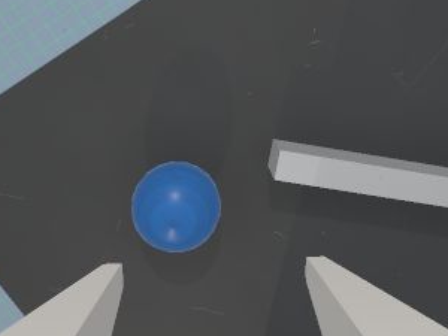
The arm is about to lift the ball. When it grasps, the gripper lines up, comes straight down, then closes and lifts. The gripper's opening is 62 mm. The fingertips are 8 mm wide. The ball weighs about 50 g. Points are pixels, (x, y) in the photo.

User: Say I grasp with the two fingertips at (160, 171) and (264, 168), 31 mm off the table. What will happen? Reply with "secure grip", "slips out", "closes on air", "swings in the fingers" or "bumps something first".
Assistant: bumps something first
